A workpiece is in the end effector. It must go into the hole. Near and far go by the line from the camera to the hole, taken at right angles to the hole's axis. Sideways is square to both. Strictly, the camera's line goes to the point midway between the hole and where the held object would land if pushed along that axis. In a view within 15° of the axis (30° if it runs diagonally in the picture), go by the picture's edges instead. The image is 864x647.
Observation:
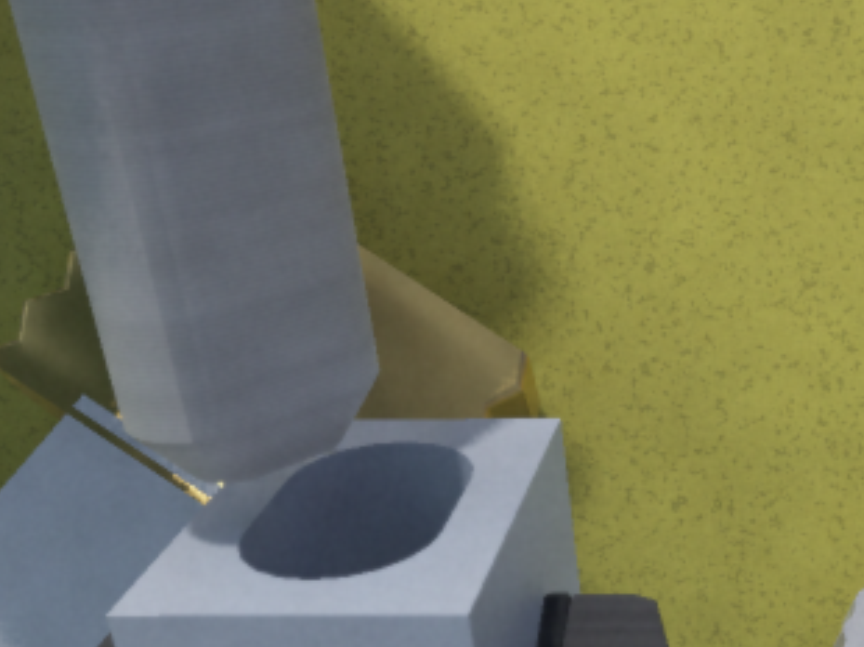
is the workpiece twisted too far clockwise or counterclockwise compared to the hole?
clockwise

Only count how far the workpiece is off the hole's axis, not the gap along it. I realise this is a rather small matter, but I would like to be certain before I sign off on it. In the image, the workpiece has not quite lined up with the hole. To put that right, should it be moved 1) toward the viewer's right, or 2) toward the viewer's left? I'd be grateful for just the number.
1

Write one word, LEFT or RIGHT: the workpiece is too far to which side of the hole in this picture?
LEFT
